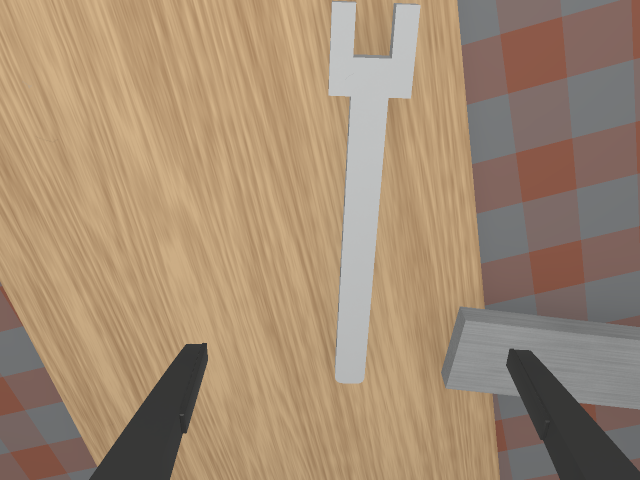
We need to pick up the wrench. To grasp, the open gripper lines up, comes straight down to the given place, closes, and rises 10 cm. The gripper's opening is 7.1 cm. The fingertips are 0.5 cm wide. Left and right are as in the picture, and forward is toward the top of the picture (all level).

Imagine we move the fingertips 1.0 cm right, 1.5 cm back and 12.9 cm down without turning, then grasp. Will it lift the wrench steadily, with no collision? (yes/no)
yes
